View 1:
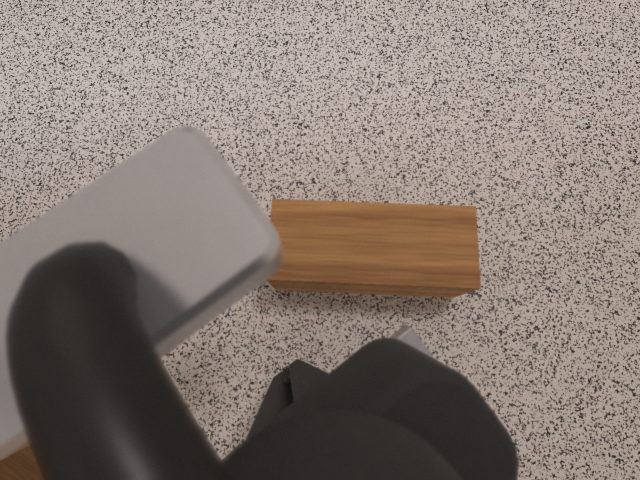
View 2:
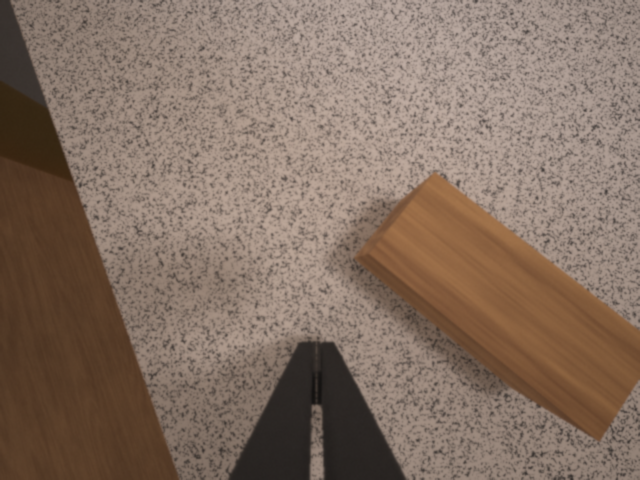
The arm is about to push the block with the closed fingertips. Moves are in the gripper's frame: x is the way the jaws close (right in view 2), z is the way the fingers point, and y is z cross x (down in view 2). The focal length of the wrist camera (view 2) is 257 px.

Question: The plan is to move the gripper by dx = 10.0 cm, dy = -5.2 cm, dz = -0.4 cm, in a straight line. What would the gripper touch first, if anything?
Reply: The block
